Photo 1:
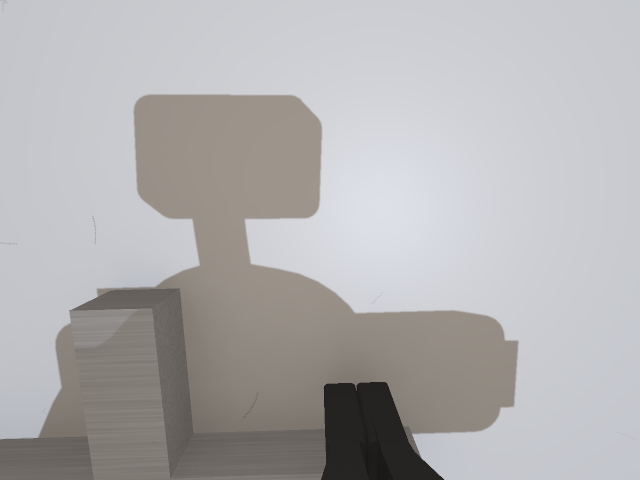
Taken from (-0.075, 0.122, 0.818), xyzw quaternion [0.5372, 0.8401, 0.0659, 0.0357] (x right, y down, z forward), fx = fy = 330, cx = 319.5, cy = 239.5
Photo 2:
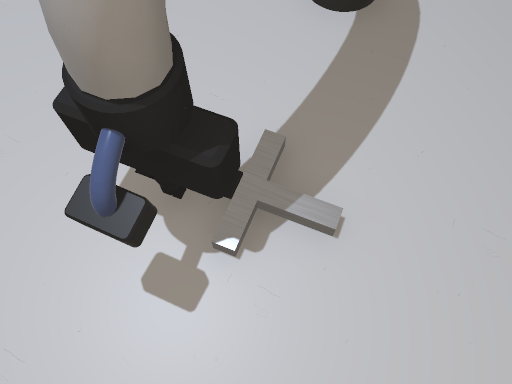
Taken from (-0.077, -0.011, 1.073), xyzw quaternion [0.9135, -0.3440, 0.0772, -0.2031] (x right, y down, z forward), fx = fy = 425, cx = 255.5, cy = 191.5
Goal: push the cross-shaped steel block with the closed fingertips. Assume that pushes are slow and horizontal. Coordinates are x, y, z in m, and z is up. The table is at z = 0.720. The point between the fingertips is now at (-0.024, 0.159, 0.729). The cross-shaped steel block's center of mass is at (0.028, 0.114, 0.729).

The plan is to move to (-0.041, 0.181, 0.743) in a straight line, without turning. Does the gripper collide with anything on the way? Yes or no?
No
